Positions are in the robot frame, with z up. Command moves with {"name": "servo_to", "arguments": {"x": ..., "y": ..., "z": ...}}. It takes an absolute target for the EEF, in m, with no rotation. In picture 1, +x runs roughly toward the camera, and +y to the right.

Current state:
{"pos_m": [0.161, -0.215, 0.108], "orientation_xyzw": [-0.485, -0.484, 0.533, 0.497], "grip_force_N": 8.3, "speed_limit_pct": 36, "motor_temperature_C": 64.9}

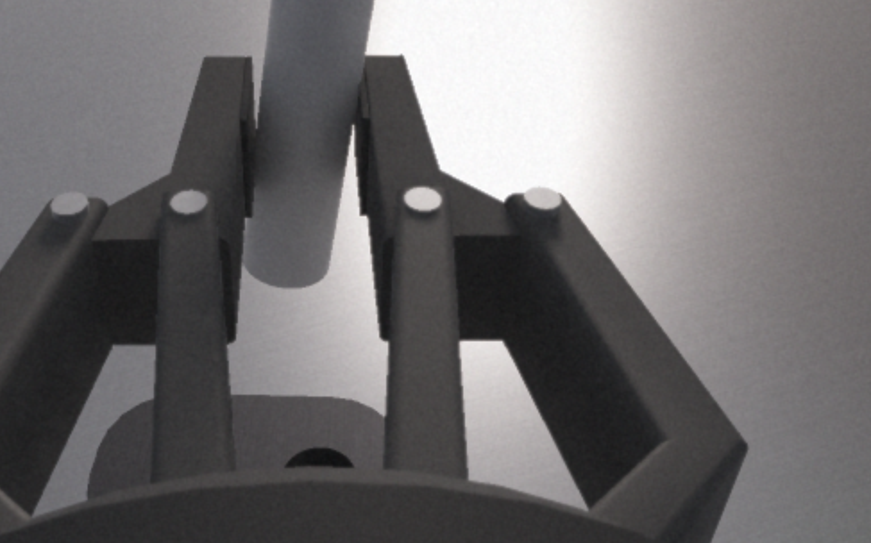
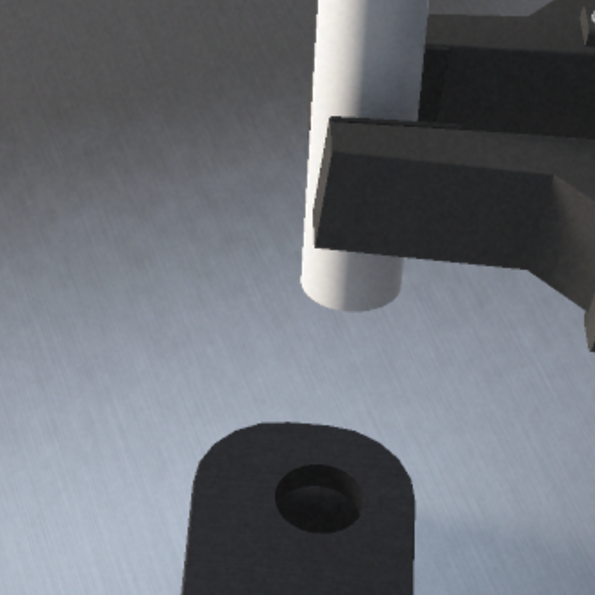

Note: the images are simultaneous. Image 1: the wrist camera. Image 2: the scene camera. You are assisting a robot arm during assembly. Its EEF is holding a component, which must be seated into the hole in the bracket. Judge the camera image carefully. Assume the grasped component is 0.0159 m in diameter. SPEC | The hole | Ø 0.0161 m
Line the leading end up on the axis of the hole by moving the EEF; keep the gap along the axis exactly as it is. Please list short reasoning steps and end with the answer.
Now at [0.161, -0.215, 0.108]
Move by [-0.001, 0.004, 0.000]
x: 0.161 - 0.001 = 0.160
y: -0.215 + 0.004 = -0.211
z: 0.108 + 0.000 = 0.108
Answer: {"name": "servo_to", "arguments": {"x": 0.160, "y": -0.211, "z": 0.108}}
